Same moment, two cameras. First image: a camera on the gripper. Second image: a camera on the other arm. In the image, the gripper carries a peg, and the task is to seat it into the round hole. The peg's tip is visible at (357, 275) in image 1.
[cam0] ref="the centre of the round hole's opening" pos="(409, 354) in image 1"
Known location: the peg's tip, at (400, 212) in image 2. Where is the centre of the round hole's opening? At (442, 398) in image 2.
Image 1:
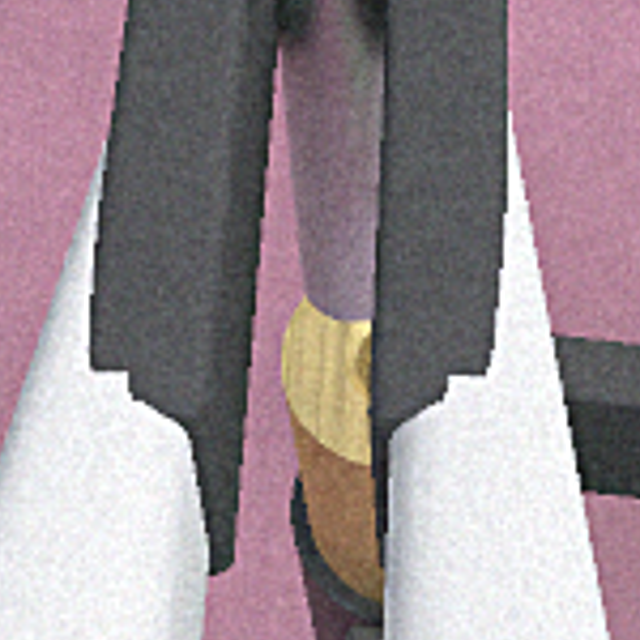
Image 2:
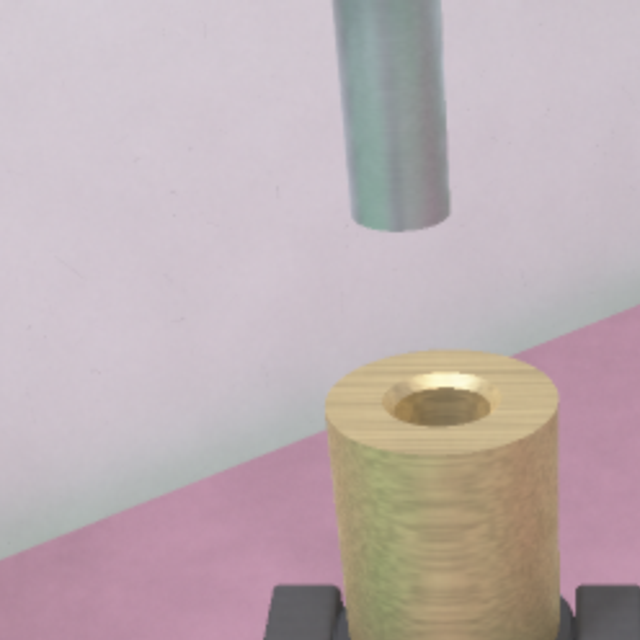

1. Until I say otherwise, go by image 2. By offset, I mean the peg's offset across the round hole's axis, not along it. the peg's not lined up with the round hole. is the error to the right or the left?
to the left

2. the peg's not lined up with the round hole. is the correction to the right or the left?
to the right

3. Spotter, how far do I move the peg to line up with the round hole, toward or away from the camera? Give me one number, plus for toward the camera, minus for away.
+2.8 mm
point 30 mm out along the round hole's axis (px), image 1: (380, 109)
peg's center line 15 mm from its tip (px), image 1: (348, 144)
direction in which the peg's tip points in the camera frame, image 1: [0.00, 0.67, 0.74]
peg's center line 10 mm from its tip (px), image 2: (391, 78)
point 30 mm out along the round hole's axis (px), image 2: (419, 5)
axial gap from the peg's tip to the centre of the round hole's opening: 14.6 mm
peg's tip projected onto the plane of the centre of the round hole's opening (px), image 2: (412, 385)
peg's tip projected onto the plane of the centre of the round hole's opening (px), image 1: (372, 384)
